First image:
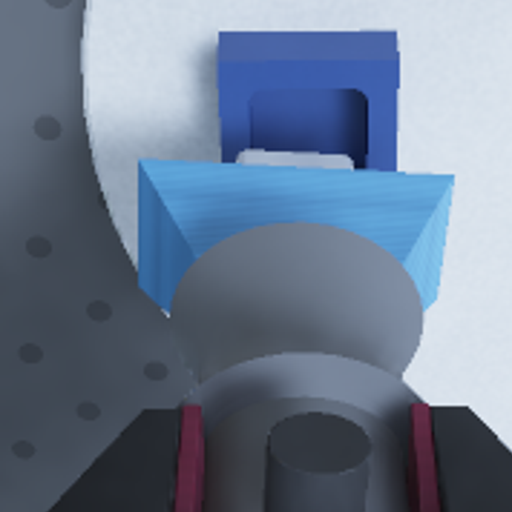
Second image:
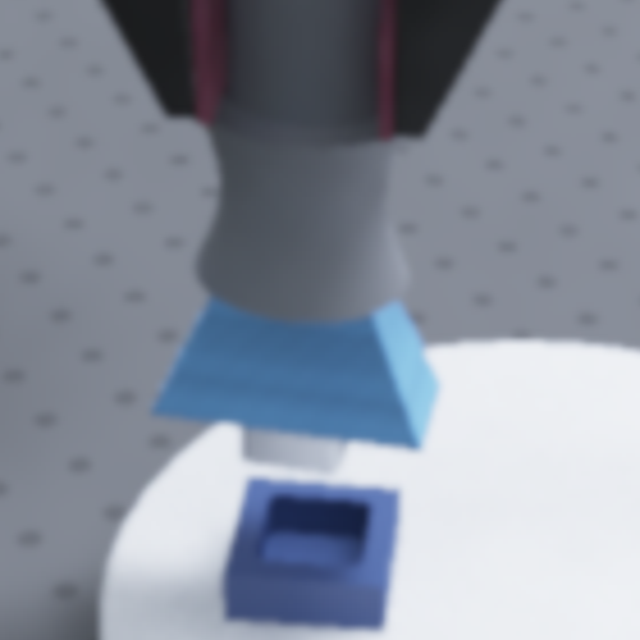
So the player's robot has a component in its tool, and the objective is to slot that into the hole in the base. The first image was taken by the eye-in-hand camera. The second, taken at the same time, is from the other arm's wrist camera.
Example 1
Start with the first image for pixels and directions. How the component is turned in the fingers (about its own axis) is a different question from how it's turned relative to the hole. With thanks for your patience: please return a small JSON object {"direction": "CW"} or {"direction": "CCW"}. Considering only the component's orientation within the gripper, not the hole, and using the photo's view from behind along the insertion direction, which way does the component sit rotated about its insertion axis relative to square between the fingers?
{"direction": "CW"}
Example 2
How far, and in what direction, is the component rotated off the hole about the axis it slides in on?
4 degrees clockwise
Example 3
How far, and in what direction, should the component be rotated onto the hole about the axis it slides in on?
4 degrees counterclockwise
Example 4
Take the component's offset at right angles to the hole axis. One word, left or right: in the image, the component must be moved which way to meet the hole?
right
